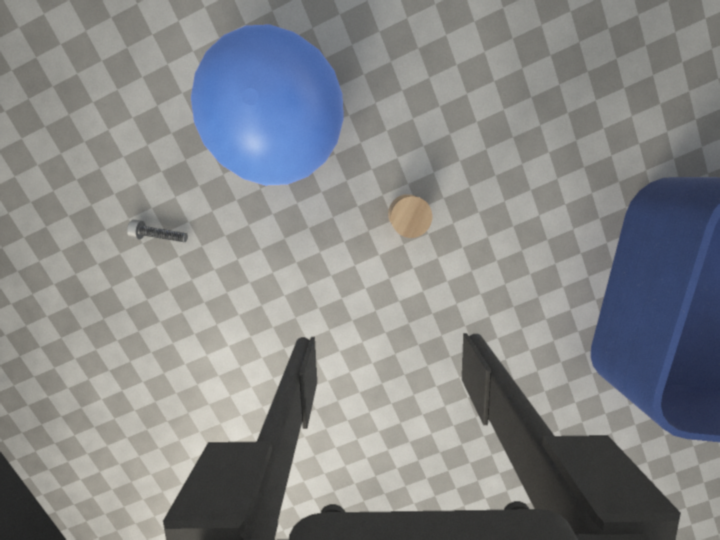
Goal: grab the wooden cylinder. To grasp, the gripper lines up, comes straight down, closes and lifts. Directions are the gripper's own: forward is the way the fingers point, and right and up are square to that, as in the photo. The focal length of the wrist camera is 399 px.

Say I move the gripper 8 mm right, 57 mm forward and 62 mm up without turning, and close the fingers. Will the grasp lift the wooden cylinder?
Yes.

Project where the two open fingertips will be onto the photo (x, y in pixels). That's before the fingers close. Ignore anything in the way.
[336, 210] and [454, 207]
